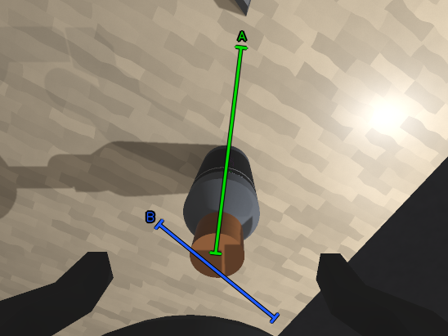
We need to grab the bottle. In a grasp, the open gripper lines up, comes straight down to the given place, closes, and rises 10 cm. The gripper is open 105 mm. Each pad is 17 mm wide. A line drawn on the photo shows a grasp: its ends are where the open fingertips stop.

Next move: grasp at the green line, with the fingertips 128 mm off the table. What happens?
A finger hits the bottle on the way in.
